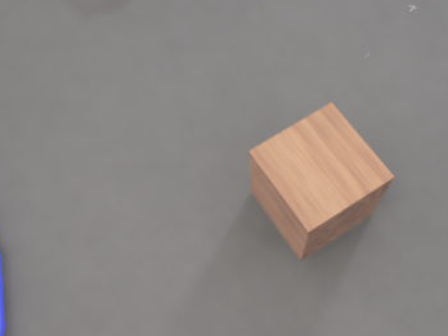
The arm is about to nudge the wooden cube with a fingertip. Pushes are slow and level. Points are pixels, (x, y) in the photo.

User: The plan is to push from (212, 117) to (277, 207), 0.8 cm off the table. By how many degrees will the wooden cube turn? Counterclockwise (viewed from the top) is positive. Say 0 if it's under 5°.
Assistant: 22

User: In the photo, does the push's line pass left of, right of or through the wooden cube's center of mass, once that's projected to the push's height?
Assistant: Left of it

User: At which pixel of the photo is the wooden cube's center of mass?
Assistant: (315, 185)

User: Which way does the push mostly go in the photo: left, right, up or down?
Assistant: down
